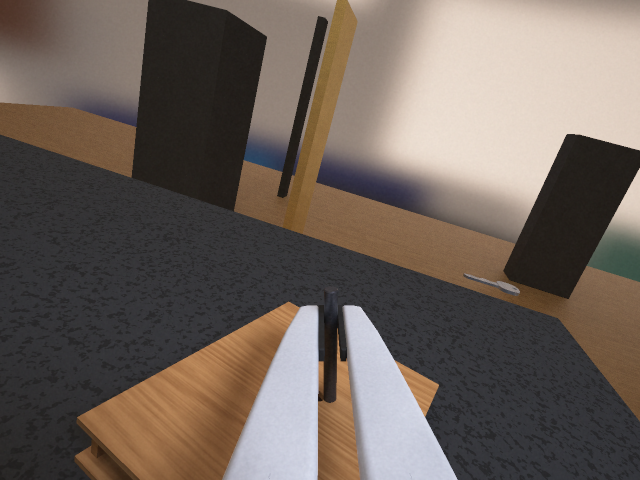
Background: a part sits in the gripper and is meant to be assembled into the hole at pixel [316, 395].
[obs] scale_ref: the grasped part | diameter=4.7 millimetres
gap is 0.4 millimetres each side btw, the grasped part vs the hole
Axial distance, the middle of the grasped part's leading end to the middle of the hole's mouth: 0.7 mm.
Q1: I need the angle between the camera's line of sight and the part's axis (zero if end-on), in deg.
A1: 48.6°
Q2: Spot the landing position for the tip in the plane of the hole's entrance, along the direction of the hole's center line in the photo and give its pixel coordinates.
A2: [329, 400]
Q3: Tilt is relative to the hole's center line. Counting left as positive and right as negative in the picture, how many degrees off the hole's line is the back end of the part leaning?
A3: 14.5°
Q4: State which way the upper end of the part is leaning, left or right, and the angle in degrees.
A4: Left, 14.5 degrees
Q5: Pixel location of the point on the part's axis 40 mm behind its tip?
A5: [330, 299]
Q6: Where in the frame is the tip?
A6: [329, 398]
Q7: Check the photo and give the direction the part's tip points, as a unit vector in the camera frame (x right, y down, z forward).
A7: [0.00, 0.95, 0.32]
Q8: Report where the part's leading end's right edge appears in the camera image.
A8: [336, 400]
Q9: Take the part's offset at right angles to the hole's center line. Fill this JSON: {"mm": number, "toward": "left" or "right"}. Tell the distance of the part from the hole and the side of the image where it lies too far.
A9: {"mm": 4.9, "toward": "right"}
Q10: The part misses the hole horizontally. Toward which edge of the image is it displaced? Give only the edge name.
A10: right
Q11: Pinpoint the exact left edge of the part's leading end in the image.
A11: [323, 397]
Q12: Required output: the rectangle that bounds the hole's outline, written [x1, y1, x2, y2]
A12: [309, 390, 323, 401]
